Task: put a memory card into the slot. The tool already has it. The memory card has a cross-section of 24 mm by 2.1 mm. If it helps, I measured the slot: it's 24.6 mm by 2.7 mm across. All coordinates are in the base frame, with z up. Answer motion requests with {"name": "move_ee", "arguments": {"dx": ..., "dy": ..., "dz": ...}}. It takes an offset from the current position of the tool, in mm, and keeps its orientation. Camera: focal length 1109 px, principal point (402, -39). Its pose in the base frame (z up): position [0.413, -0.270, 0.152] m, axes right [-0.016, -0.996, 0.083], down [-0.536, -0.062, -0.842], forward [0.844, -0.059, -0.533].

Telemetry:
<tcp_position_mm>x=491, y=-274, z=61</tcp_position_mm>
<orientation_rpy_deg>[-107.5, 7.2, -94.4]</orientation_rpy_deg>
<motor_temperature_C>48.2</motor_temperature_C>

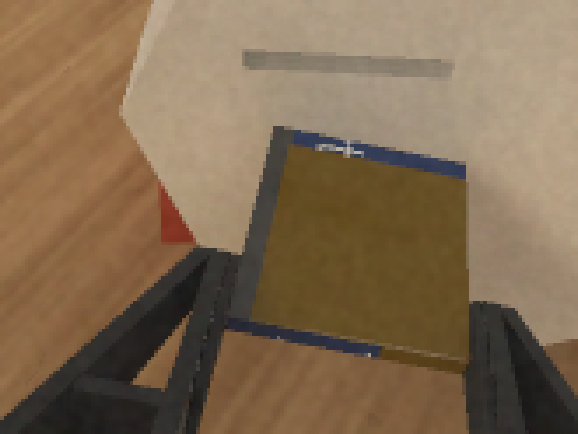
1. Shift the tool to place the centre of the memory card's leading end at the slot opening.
{"name": "move_ee", "arguments": {"dx": 1, "dy": 3, "dz": 12}}
